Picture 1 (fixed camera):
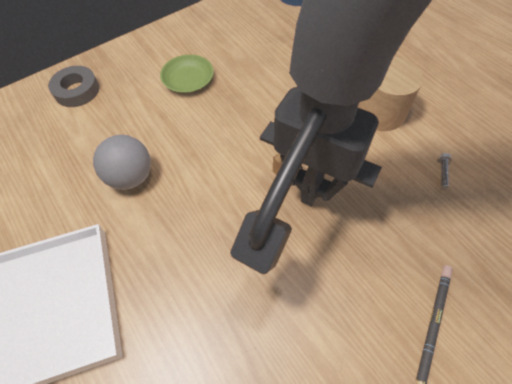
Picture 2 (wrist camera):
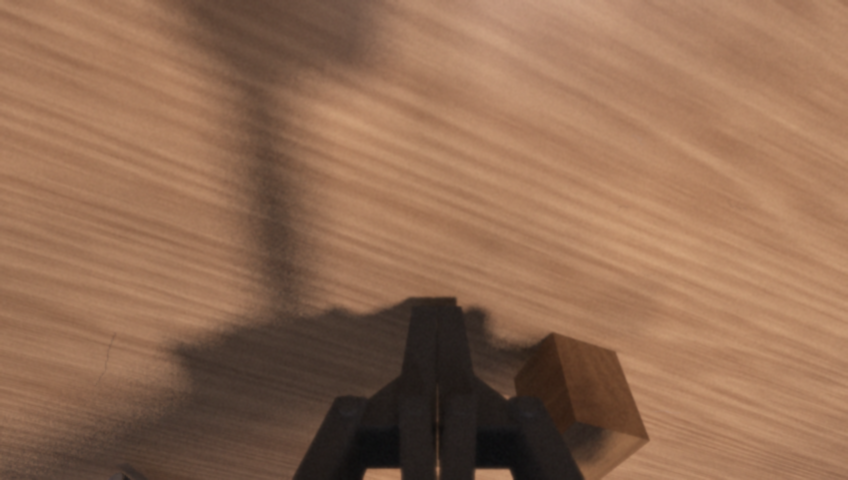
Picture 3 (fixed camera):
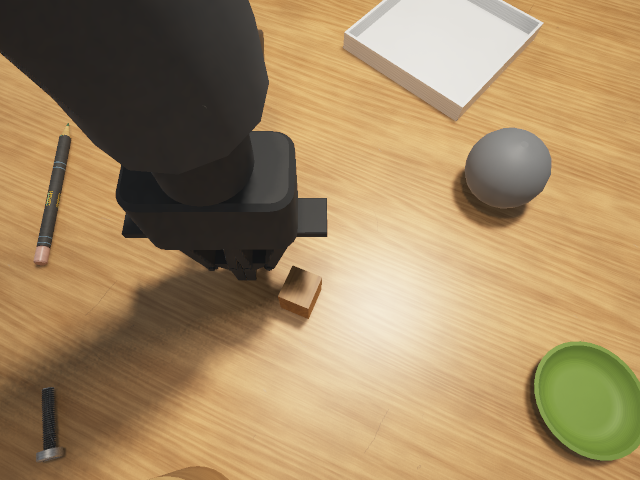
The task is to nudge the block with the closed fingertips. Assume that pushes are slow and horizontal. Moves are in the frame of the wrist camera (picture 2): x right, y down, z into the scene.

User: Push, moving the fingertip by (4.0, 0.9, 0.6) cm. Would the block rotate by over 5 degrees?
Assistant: Yes

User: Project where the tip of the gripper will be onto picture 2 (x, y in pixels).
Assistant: (563, 354)

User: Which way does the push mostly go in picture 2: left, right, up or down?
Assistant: right

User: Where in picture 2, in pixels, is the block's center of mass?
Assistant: (573, 405)

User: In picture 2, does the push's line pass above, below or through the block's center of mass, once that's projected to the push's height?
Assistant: Above it

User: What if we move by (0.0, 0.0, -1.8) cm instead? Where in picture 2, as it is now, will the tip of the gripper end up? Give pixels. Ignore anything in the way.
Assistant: (438, 341)

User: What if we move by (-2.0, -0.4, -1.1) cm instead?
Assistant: (364, 320)

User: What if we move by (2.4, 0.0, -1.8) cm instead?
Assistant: (531, 341)
